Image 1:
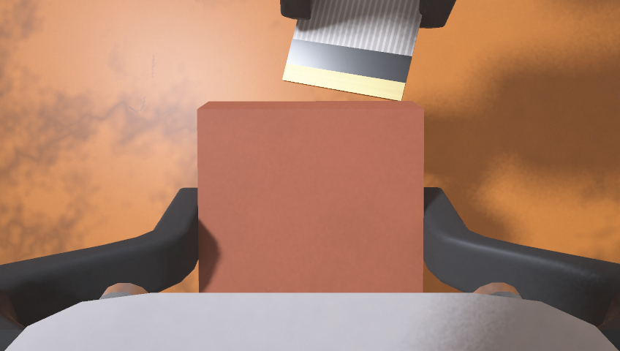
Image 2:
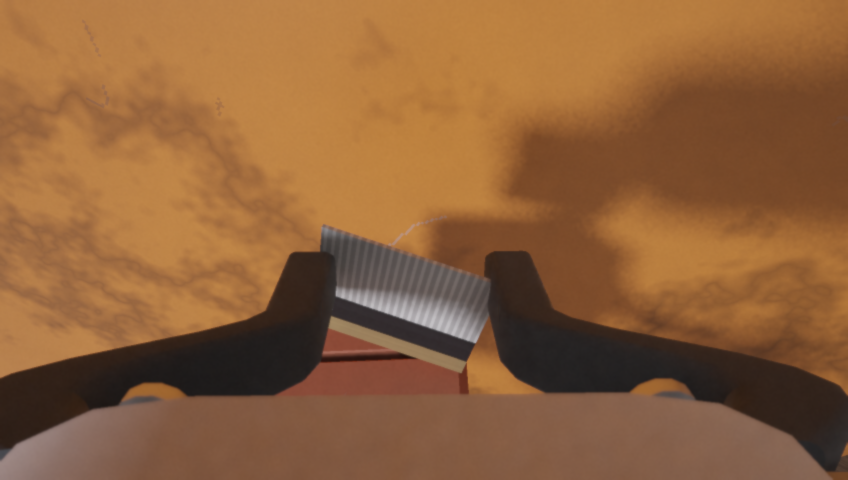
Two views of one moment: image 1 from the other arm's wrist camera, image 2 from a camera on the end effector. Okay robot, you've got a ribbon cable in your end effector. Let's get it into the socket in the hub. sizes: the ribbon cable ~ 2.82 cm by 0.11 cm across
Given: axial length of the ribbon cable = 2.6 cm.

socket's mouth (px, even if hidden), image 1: (319, 112)
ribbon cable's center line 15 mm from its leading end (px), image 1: (355, 26)
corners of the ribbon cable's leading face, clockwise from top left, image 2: (316, 318), (461, 367), (460, 372), (314, 323)
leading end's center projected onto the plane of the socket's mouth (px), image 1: (339, 111)
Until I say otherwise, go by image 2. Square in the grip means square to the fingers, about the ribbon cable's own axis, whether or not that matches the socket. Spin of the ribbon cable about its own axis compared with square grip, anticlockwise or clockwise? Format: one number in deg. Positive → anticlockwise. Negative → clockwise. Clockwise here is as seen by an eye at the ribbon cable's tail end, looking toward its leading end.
-16.1
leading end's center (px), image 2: (387, 345)
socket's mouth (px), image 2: (366, 355)
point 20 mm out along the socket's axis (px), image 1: (319, 24)
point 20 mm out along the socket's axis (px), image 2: (350, 295)
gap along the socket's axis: 5 mm
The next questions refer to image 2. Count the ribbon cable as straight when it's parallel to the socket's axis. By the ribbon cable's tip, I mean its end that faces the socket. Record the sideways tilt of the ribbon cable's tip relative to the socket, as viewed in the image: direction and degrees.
Left, 13.8°
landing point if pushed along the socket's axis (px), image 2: (390, 358)
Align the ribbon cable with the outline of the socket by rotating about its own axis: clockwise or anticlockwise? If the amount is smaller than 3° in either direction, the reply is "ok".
anticlockwise
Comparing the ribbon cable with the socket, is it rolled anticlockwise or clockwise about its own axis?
clockwise
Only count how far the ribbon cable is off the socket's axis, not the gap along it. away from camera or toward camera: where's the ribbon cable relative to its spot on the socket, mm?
toward camera, 2 mm
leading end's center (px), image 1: (339, 90)
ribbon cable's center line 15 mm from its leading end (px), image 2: (400, 297)
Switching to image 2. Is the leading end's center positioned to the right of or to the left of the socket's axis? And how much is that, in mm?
4 mm right
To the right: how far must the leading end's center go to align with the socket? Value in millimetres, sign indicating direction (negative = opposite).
-4
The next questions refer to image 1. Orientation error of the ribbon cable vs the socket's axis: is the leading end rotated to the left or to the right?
left
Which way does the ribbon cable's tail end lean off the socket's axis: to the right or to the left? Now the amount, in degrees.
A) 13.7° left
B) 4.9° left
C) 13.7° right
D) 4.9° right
C
